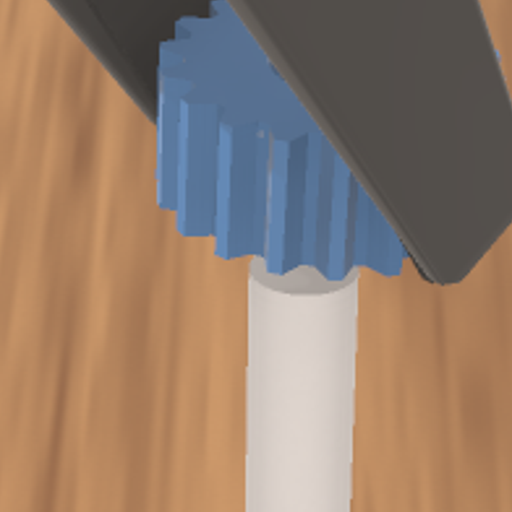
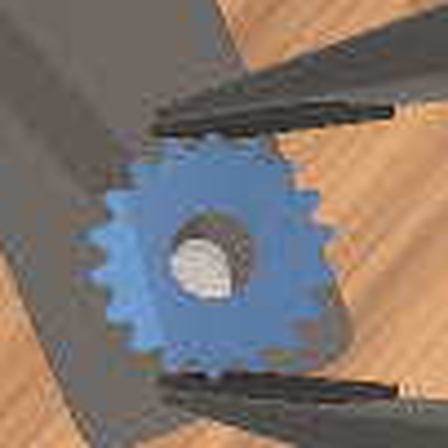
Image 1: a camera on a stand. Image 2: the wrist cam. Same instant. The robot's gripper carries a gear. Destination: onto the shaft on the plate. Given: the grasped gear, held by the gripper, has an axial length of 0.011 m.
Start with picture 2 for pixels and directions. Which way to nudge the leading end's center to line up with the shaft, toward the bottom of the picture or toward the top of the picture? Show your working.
Leading end at (213, 255), shaft at (194, 289)
Gap along the axis ≈ 9.6 mm
Pushed straight on, it lands at (213, 252)
Its miss has a component of 37.6 px toward the top of the picture
Scale that way ≈ 8.23 px/mm
Offset = 37.6 / 8.23 = 4.6 mm
Answer: down
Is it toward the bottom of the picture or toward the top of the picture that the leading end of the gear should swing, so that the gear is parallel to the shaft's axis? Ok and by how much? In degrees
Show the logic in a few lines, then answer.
Leading end at (213, 255)
10 mm back along its center line: (213, 255)
If it were straight, that would be at (213, 258)
The difference has a component of 3.5 px toward the top of the picture
At about 9.17 px/mm, that's 3.5 / 9.17 = 0.4 mm
Its rear end leans asin(0.4 / 10) = 2° that way, so its leading end points toward the bottom of the picture
Answer: 2° up
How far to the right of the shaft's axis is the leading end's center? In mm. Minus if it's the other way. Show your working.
Leading end at (213, 255), shaft at (194, 289)
Gap along the axis ≈ 9.6 mm
Pushed straight on, it lands at (213, 252)
Its miss has a component of 19.0 px right
Scale that way ≈ 8.24 px/mm
Offset = 19.0 / 8.24 = 2.3 mm
Answer: 2.3
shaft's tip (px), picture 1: (303, 268)
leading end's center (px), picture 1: (324, 192)
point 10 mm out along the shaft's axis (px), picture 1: (306, 158)
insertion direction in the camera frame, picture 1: [-0.04, 0.81, 0.59]
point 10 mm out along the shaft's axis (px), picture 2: (193, 294)
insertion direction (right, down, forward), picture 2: [0.02, -0.05, 1.00]
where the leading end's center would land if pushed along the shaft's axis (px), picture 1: (321, 298)
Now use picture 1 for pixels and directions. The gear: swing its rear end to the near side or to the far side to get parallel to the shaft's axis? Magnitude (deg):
2° to the far side
